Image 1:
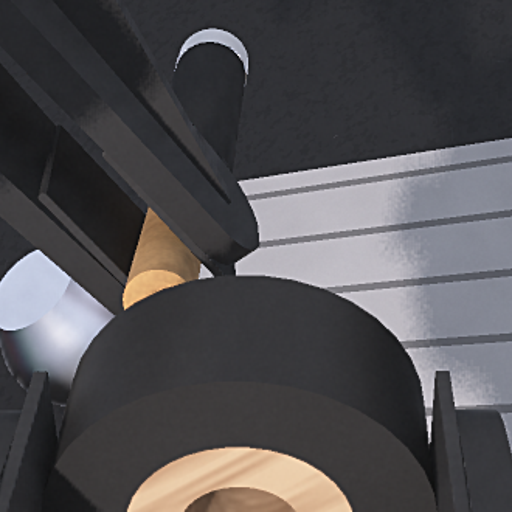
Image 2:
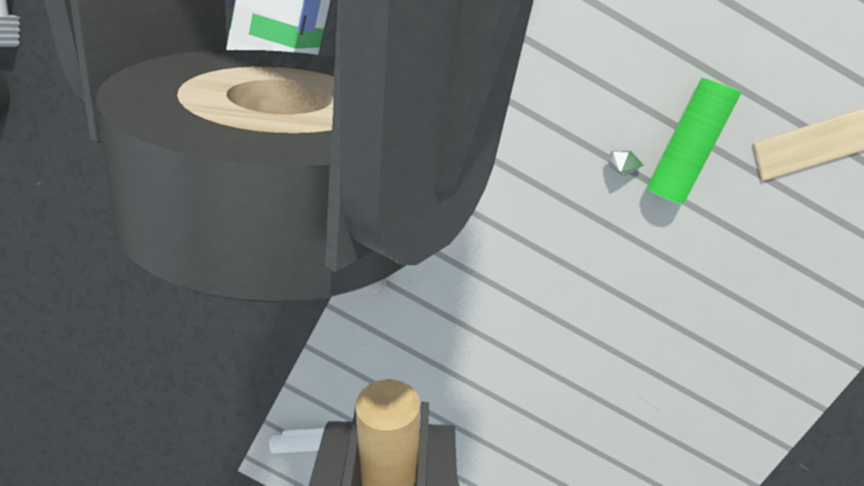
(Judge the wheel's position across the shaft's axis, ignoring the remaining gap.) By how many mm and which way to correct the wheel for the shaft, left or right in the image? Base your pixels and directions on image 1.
12.9 mm left

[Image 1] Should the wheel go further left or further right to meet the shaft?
left

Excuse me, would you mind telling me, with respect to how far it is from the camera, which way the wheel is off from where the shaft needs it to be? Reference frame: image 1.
Too near the camera

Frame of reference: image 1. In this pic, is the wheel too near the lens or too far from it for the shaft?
Too near

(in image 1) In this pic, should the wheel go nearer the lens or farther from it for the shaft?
Farther

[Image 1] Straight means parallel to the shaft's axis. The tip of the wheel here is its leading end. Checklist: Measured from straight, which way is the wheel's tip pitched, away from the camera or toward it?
The tip is pitched 9.1° toward the camera.

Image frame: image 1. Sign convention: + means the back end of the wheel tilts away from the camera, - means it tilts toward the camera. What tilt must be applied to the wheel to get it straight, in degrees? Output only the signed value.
-9.1
